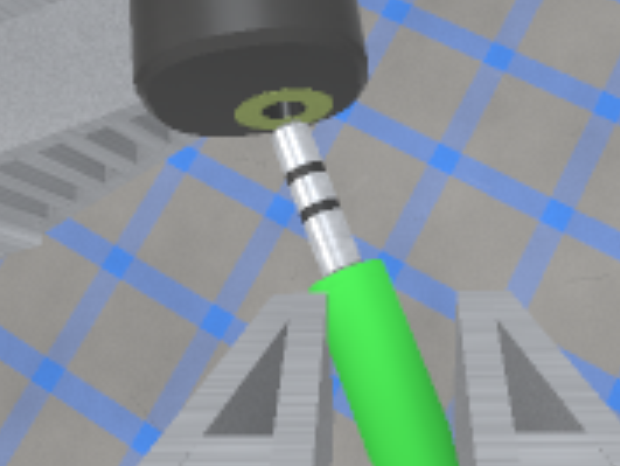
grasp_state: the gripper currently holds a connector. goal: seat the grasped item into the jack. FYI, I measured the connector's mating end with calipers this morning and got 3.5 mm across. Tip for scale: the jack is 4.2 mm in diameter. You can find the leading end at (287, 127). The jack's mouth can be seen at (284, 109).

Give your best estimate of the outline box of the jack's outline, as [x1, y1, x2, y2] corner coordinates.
[261, 100, 307, 118]
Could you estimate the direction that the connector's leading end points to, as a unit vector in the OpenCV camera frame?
[-0.38, -0.85, 0.38]
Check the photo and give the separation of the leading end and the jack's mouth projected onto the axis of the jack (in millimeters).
2.3 mm
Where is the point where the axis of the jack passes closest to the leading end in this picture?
(287, 133)
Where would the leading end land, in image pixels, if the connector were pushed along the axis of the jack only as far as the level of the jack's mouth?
(284, 102)
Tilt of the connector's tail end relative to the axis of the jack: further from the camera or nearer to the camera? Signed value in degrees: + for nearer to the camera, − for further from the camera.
-1
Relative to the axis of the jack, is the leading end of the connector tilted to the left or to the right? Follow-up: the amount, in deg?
left, 13°
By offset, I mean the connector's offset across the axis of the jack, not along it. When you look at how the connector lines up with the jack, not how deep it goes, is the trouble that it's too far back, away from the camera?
No
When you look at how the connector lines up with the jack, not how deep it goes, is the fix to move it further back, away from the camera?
Yes
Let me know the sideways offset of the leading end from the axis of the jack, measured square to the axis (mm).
1.6 mm
